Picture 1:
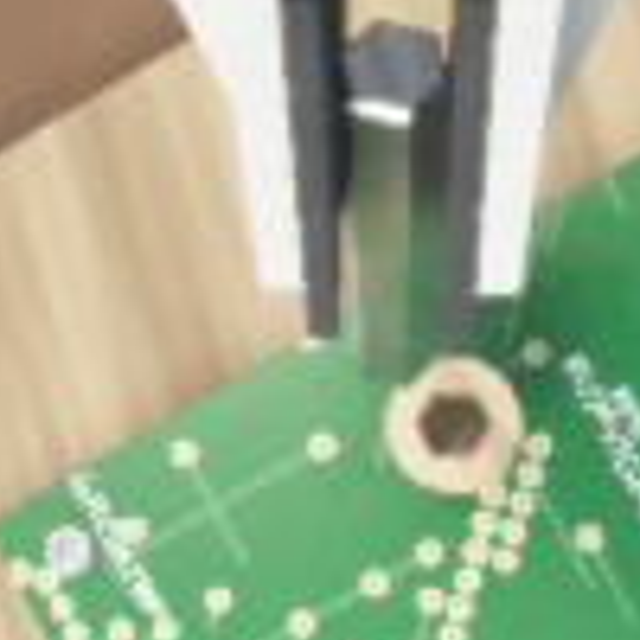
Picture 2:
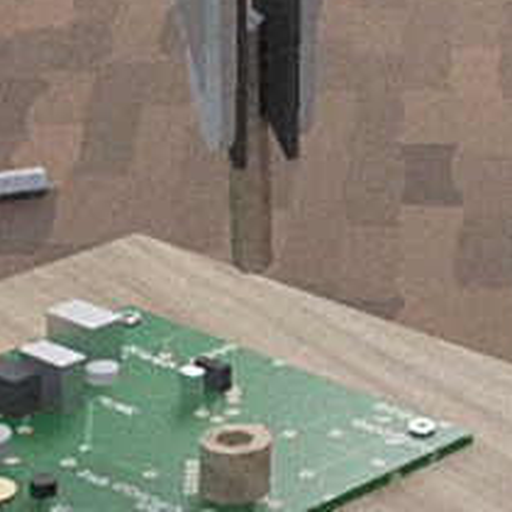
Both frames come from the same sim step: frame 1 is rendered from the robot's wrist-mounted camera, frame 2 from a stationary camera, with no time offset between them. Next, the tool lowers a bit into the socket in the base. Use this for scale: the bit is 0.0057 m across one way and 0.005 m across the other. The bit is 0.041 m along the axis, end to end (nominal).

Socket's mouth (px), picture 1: (453, 423)
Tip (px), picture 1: (395, 350)
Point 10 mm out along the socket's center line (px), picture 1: (441, 414)
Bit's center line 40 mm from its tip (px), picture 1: (393, 73)
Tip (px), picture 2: (252, 264)
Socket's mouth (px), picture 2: (235, 438)
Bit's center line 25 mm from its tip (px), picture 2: (248, 116)
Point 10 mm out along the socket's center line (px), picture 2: (235, 373)
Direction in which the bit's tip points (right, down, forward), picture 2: [-0.06, 0.87, 0.49]
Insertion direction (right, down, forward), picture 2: [-0.05, 0.97, 0.25]
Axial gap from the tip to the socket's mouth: 28 mm
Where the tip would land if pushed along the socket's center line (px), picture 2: (250, 445)
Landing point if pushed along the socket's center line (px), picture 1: (434, 385)
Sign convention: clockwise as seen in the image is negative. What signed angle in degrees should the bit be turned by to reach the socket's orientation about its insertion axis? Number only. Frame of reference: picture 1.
13.5
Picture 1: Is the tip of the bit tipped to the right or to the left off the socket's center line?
Left
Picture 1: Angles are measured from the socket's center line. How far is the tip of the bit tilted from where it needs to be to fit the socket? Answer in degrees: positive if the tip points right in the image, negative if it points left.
-5.7°
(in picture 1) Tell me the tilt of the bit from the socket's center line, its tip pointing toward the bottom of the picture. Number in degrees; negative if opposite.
13.7
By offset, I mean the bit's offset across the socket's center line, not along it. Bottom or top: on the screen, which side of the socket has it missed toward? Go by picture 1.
top
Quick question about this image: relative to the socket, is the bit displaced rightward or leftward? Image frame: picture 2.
It's displaced rightward.
